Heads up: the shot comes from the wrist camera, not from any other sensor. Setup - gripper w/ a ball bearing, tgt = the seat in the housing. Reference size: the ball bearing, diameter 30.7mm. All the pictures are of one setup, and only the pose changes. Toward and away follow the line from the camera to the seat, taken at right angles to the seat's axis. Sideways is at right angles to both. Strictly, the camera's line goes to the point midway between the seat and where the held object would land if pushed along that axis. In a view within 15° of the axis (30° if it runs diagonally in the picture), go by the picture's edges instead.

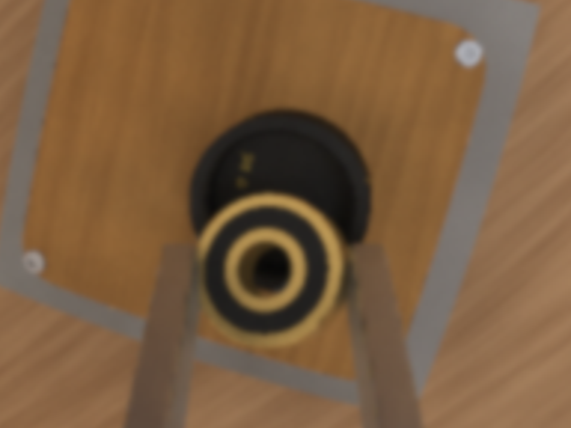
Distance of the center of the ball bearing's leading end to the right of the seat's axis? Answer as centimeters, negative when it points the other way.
0.7
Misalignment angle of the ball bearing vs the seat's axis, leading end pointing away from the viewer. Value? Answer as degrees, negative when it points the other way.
17.8
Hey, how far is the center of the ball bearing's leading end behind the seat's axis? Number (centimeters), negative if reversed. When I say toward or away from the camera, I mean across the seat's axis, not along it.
1.1
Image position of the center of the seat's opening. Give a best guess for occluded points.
(277, 206)
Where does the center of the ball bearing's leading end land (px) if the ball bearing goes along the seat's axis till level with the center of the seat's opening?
(283, 263)
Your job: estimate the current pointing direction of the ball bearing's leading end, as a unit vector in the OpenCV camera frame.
[0.31, 0.40, 0.86]

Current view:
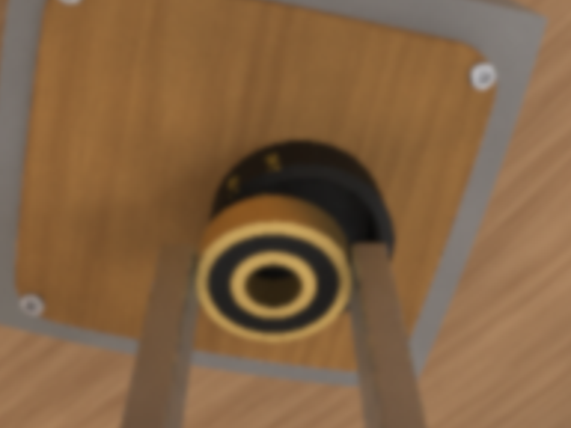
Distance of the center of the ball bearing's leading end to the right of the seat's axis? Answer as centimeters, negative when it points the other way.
-0.6
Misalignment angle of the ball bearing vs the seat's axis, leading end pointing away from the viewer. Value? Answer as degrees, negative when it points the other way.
-5.0
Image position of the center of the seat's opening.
(302, 249)
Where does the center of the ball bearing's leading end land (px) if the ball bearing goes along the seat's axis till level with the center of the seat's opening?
(272, 250)
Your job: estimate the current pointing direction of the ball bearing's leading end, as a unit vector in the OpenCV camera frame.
[0.00, -0.32, 0.95]

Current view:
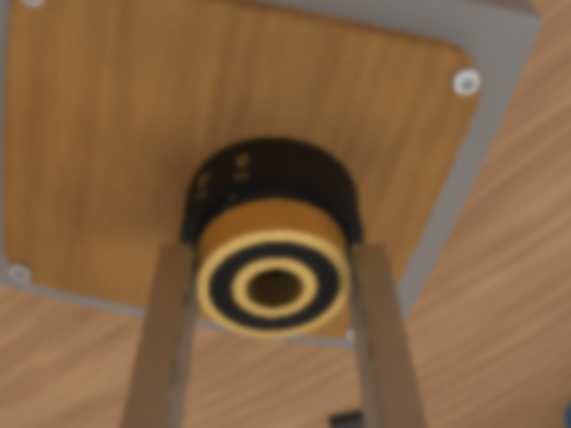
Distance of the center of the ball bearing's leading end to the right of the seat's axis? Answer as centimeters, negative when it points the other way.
0.0
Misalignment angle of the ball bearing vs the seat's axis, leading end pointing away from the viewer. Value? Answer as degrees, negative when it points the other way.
0.1
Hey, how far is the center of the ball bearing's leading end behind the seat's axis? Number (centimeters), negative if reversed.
-0.2
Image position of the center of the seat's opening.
(272, 246)
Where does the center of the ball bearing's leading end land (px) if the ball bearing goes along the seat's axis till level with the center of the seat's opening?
(271, 239)
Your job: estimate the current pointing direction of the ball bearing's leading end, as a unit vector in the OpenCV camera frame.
[-0.06, -0.42, 0.90]

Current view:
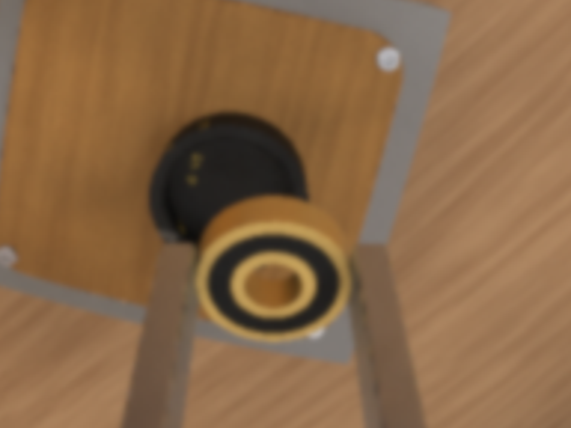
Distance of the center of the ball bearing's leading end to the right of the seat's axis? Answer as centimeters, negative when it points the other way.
1.1
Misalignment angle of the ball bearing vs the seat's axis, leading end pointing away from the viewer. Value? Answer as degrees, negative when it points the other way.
-11.2
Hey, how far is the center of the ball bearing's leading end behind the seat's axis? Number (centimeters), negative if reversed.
0.0
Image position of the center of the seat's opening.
(228, 202)
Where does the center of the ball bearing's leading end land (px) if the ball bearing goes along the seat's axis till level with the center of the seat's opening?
(273, 205)
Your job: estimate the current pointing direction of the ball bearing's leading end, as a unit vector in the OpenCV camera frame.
[0.00, -0.32, 0.95]

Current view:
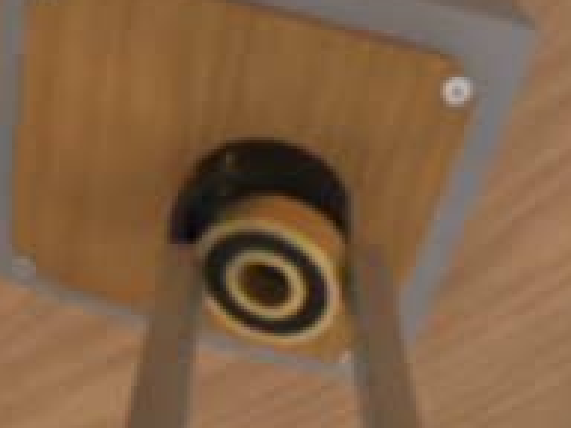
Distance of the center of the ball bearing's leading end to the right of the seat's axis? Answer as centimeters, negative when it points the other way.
0.5
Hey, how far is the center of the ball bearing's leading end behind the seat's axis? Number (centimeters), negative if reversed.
-0.3
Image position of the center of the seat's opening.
(256, 246)
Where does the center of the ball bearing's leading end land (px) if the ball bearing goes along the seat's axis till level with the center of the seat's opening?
(282, 243)
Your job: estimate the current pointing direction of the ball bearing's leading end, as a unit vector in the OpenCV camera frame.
[0.32, -0.29, 0.90]

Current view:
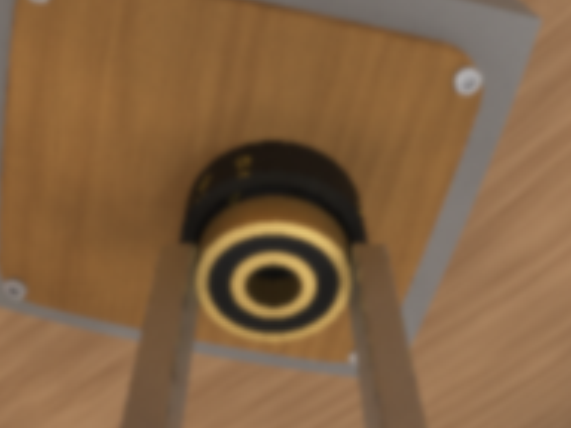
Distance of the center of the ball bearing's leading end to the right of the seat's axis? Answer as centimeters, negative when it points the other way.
0.0
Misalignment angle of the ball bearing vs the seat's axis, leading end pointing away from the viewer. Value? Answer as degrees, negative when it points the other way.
0.0
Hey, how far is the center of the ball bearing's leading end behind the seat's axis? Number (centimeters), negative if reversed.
0.0
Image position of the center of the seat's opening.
(273, 252)
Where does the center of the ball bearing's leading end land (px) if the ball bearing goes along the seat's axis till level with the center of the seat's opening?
(273, 252)
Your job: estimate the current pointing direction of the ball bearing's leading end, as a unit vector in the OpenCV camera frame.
[0.00, -0.32, 0.95]

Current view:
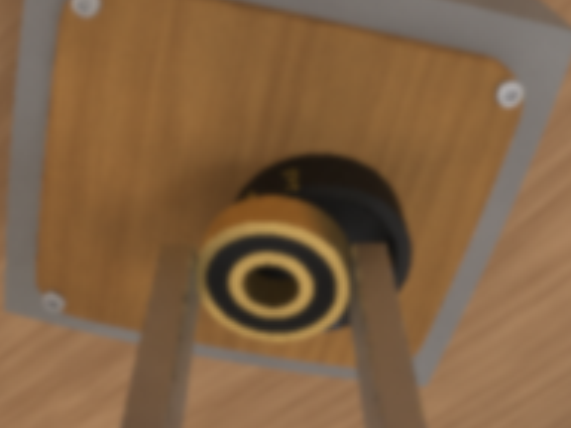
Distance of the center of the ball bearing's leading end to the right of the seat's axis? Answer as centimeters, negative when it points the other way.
-0.9
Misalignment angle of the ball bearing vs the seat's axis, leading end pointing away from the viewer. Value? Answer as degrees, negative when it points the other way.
-0.1
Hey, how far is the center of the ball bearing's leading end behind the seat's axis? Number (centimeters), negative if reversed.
-0.4
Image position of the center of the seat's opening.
(319, 264)
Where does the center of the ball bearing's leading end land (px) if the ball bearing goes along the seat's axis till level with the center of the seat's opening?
(276, 252)
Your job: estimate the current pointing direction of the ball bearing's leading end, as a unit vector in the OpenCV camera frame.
[0.12, -0.32, 0.94]

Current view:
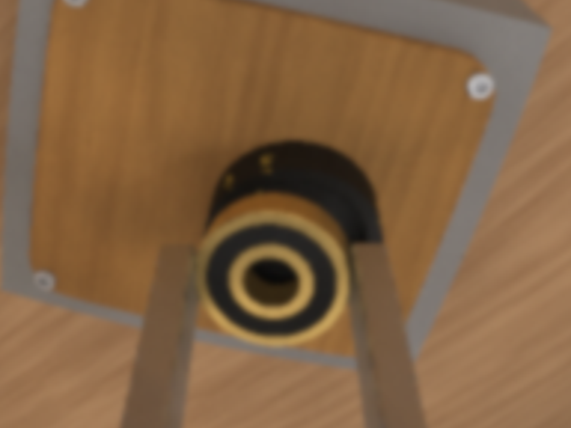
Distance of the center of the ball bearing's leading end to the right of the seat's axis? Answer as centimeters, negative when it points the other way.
-0.3
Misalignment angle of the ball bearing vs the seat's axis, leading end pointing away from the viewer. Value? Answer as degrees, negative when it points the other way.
8.9
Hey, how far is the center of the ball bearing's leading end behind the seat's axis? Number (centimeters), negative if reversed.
-0.3
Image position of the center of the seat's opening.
(293, 246)
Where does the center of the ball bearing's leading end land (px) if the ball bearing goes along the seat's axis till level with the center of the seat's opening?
(277, 236)
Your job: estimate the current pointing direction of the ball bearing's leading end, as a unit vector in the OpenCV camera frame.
[0.12, -0.15, 0.98]
